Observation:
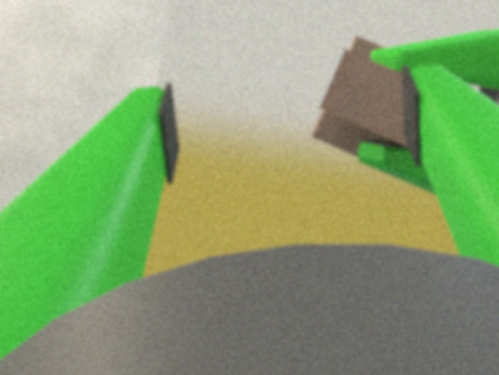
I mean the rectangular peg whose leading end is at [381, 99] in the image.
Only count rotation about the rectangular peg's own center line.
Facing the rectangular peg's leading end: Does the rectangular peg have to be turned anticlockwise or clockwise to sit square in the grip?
Anticlockwise
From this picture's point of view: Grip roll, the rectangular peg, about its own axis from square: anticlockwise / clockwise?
Clockwise
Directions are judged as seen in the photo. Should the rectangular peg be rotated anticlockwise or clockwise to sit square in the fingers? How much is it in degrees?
Anticlockwise, 16°
